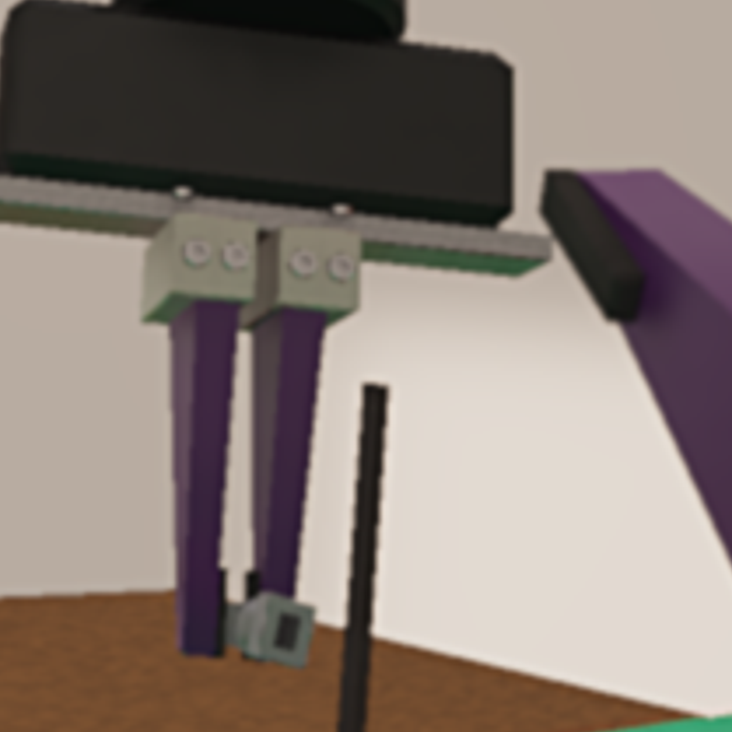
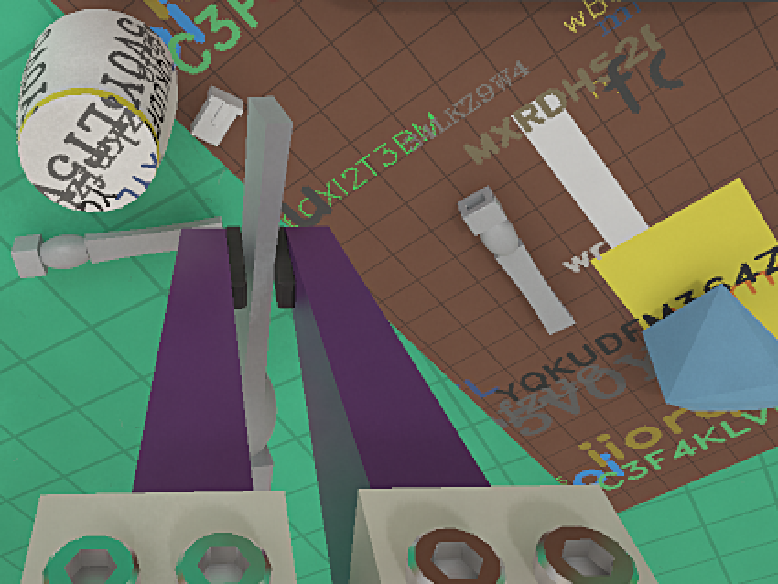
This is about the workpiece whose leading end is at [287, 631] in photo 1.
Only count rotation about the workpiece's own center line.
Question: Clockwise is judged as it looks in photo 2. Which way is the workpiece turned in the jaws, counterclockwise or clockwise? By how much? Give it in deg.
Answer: counterclockwise, 10 degrees

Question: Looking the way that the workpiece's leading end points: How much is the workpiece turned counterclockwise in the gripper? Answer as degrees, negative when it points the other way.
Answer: 10
